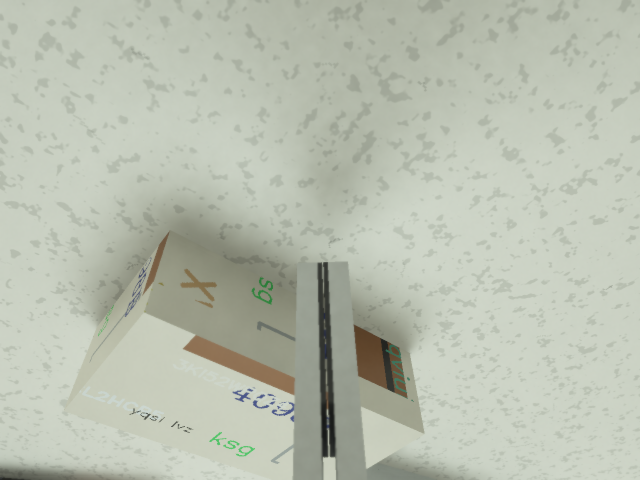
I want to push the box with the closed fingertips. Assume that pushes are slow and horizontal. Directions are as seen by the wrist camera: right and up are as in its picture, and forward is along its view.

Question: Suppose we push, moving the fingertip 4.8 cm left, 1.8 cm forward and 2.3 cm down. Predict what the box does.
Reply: It slides, and turns counterclockwise by about 40° (seen from above).

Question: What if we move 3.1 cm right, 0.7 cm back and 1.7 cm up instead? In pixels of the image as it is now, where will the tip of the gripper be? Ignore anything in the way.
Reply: (465, 214)
